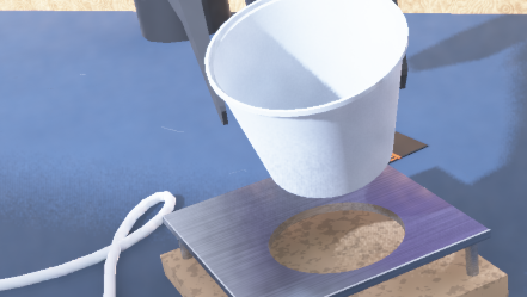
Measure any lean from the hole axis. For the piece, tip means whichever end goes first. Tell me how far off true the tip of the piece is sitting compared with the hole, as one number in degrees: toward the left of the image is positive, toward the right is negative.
-3°

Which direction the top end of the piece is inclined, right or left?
It is inclined to the left.

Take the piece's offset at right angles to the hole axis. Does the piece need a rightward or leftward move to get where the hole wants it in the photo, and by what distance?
Leftward, 2 mm

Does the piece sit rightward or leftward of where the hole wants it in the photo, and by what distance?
Rightward, 2 mm

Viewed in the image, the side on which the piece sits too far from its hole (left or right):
Right

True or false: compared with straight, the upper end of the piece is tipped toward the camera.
True

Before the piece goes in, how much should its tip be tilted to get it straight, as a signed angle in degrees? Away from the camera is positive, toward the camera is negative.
-17°

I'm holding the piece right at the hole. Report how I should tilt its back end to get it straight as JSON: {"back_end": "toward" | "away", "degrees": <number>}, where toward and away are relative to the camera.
{"back_end": "away", "degrees": 17}

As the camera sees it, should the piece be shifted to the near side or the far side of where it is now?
the near side

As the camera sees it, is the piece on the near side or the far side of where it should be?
the far side

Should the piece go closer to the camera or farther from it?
Closer
